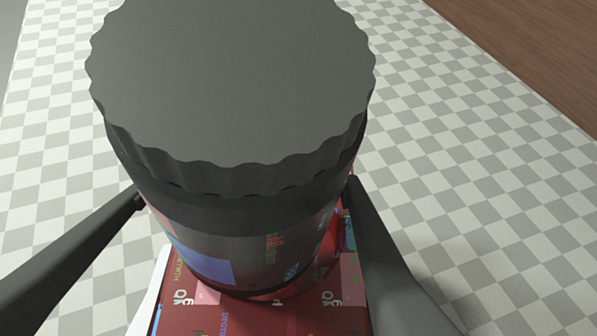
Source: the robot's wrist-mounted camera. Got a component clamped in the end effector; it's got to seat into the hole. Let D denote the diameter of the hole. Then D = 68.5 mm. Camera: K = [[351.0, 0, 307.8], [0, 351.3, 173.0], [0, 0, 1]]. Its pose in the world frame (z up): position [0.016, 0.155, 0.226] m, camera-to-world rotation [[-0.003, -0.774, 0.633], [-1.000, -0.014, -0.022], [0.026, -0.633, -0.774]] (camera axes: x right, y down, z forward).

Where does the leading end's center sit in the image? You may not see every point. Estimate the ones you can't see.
(251, 224)
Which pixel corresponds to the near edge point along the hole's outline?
(280, 297)
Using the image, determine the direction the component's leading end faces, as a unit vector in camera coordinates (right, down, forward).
[-0.11, 0.52, 0.85]
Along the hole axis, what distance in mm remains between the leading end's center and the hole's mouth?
4 mm
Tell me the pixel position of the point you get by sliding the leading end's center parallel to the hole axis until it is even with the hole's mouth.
(252, 228)
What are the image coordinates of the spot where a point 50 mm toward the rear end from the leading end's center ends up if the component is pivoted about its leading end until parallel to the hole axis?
(238, 153)
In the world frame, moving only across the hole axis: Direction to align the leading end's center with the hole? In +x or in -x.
+x
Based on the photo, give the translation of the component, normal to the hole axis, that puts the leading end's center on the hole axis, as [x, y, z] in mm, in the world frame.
[2.4, -7.2, 0.0]
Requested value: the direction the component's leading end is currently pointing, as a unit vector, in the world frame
[0.14, 0.08, -0.99]
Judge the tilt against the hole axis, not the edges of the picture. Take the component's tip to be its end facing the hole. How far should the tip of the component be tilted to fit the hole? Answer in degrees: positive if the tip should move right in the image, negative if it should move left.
+3°
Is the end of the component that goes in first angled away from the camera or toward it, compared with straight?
away
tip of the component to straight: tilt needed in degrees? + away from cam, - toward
-5°
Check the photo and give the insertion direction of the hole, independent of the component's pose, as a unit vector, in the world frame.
[0.06, 0.01, -1.00]
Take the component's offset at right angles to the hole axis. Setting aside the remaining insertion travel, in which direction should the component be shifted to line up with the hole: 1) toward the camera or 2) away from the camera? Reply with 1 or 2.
2
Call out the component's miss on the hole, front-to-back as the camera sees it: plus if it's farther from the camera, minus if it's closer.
-1 mm
